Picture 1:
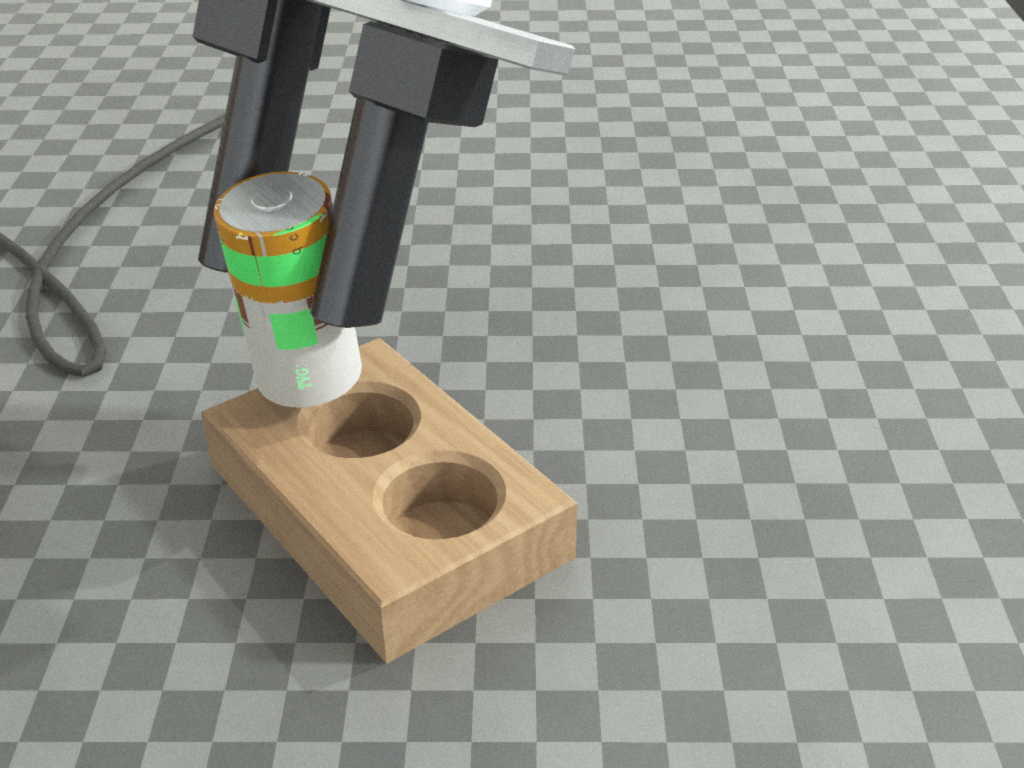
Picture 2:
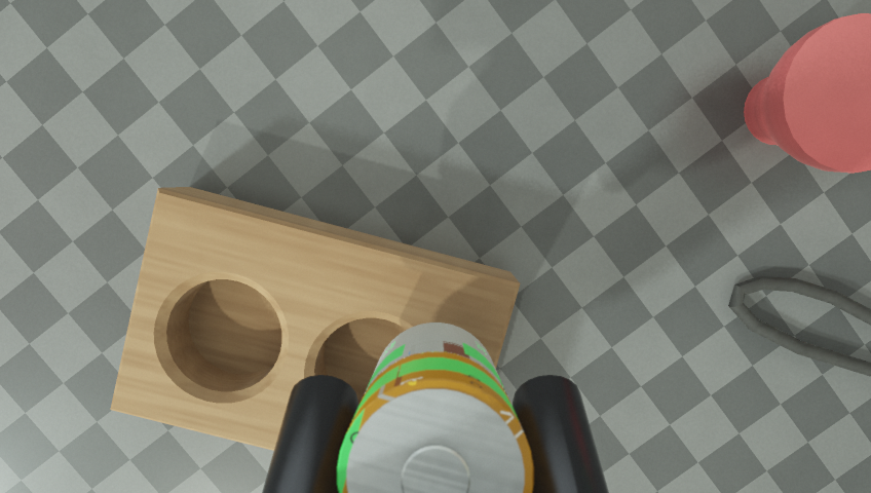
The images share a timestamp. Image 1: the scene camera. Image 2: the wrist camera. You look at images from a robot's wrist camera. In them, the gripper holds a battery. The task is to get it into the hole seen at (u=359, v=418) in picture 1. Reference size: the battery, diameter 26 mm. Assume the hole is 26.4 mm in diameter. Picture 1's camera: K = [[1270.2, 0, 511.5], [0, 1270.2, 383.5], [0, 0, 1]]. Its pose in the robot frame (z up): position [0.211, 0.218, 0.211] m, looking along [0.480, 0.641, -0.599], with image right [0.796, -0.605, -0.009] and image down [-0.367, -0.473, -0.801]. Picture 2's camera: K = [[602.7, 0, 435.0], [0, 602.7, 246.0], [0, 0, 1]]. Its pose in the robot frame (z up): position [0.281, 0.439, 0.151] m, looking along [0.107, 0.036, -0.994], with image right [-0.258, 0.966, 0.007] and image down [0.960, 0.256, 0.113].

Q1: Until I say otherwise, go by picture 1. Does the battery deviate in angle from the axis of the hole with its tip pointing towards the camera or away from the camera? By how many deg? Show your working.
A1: If it were straight, the battery would be seen about 54° from end-on
It's seen about 51° from end-on
Its back end leans 54 - 51 = 3° towards the camera, so its tip points away from the camera
So: 3° away
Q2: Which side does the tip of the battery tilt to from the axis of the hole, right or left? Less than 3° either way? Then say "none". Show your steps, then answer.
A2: Tip at (309, 373)
50 mm back along its center line: (272, 201)
If it were straight, that would be at (285, 192)
The difference has a component of 14.1 px left
At about 4.56 px/mm, that's 14.1 / 4.56 = 3.1 mm
Its back end leans asin(3.1 / 50) = 4° that way, so its tip points right
So: right
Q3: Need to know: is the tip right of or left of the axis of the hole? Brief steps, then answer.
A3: Tip at (309, 373), hole at (359, 418)
Gap along the axis ≈ 8.0 mm
Pushed straight in, it lands at (312, 399)
Its miss has a component of 44.1 px left
Scale that way ≈ 4.07 px/mm
Offset = 44.1 / 4.07 = 10.8 mm
So: left
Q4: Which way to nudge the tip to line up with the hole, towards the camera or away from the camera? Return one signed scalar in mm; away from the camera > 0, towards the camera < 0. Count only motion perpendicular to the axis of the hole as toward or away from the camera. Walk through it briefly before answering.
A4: Picture 1: tip at (309, 373), hole at (359, 418)
Picture 2: tip at (435, 382), hole at (370, 376)
Let g be the gap along the axis, d the offset away from picture 1's camera, and s the offset to the right in picture 1
s ≈ -10.8 mm
In picture 1 it looks 12.3 mm out along the axis: 0.79 g + 0.61 d + 0.01 s = 12.3
In picture 2 it looks 13.6 mm across the axis (right is positive): 0.91 d - 0.42 s = 13.6
Solving: g = 8.0 mm, d = 10.0 mm
So: -10.0
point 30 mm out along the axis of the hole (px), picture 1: (348, 316)
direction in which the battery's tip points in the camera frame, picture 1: [0.06, 0.75, 0.66]
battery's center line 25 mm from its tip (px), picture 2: (435, 418)
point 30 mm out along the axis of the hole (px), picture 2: (353, 431)
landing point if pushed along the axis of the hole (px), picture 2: (435, 370)
